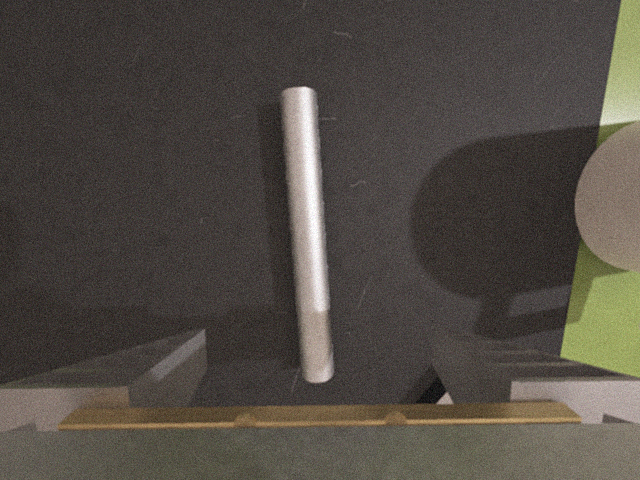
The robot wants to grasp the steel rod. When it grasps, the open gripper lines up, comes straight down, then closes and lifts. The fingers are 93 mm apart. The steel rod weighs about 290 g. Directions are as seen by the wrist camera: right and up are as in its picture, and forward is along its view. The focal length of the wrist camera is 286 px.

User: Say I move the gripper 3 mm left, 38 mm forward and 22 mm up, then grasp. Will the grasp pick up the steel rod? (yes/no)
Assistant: yes

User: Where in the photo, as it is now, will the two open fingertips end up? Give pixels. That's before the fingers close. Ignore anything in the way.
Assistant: (227, 281) and (399, 279)
